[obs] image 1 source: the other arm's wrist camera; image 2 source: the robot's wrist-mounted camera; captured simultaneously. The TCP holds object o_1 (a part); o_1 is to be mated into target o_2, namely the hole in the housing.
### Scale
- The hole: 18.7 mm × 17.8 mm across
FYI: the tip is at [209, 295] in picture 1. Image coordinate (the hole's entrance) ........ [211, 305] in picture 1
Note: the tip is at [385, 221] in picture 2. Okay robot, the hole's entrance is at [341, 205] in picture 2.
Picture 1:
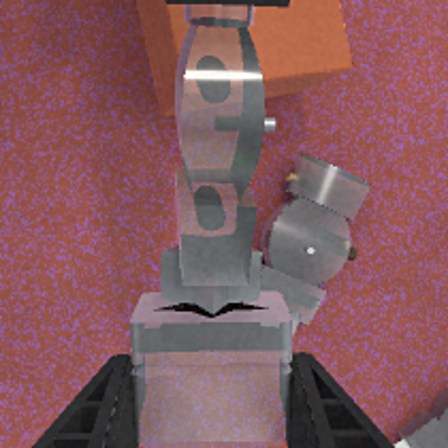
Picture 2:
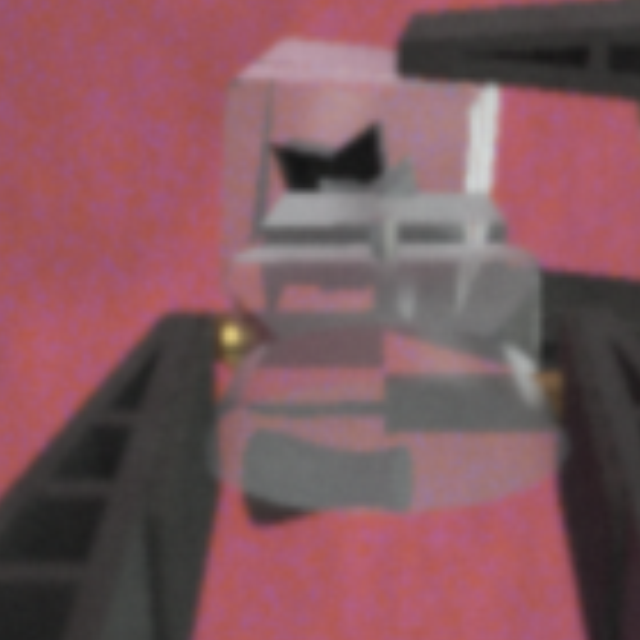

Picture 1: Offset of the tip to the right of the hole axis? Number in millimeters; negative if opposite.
0
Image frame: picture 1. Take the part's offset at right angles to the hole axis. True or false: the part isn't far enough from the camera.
True
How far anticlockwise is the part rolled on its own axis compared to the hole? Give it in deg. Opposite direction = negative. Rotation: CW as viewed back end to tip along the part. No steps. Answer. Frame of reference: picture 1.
4
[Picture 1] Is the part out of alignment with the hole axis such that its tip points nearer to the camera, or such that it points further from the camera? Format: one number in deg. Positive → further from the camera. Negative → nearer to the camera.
12
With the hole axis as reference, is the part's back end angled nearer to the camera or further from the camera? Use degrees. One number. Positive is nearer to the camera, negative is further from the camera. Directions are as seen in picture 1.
12
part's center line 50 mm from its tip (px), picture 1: [218, 17]
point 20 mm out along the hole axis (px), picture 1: [210, 200]
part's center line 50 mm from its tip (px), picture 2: [384, 383]
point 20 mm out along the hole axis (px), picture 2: [298, 260]
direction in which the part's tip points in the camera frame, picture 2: [-0.04, -0.45, 0.89]
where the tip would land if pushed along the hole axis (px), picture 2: [391, 213]
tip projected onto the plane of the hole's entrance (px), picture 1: [209, 312]
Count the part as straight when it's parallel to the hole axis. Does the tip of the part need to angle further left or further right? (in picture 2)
Further right
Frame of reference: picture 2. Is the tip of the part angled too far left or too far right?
Too far left
